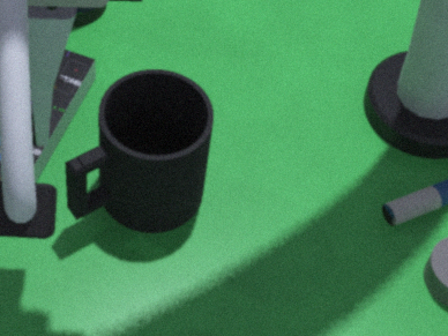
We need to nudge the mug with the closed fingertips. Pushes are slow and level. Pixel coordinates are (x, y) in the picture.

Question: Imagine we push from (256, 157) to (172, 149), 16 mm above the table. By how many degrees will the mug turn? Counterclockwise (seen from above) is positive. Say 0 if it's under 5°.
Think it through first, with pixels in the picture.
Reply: In the picture, it goes mostly left.
The center of mass is at (145, 161). Projected to the push's height, it's at (144, 179).
The push's line passes above the center of mass.
Pushing left, above the center of mass, turns it counterclockwise.
Answer: 22
